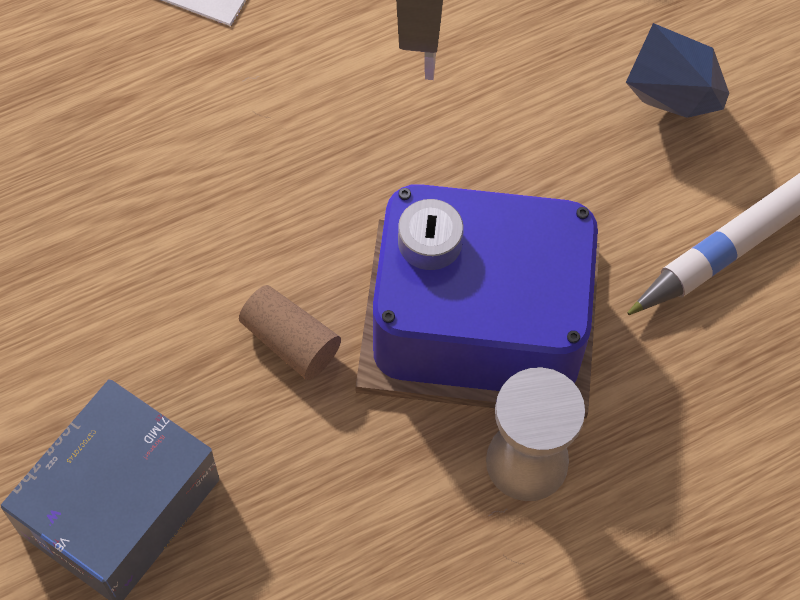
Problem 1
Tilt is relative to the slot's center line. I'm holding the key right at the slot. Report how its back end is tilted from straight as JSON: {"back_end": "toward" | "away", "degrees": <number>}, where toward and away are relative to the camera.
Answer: {"back_end": "toward", "degrees": 5}
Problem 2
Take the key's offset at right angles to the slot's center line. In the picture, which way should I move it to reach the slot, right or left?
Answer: right
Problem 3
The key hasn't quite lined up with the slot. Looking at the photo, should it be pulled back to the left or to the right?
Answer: It should be pulled back to the right.
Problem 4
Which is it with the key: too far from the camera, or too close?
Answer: Too far from the camera, 3.7 mm.
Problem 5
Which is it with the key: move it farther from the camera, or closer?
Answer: Move it closer to the camera, 3.7 mm.
